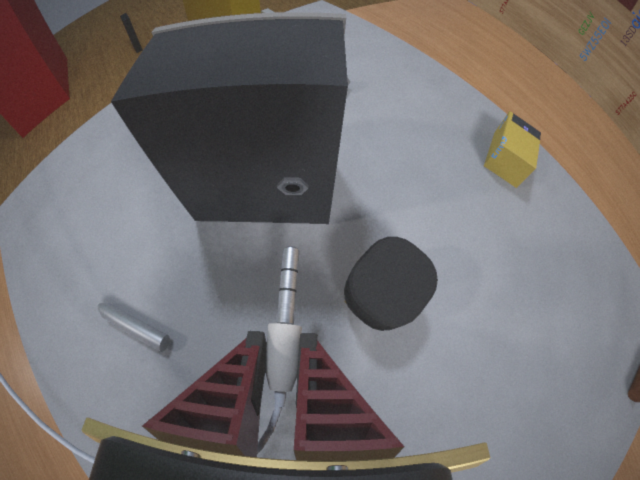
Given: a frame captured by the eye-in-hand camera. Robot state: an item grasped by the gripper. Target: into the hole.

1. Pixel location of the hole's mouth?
(292, 188)

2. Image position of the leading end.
(291, 248)

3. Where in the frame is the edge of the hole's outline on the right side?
(300, 188)

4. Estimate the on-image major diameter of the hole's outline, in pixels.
15

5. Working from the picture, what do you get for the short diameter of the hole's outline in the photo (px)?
8

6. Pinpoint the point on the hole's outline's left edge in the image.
(285, 187)

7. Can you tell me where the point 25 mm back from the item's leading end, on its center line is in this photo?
(286, 312)

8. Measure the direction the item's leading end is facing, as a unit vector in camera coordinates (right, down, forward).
[0.05, -0.92, 0.38]

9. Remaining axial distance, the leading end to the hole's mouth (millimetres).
30.7 mm

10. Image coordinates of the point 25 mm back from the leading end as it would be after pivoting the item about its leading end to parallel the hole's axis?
(288, 312)

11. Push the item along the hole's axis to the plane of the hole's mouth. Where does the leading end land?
(295, 181)

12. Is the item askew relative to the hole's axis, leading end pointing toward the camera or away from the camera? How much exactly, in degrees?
1° away

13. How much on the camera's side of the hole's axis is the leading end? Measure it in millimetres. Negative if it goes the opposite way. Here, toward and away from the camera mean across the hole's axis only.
6.1
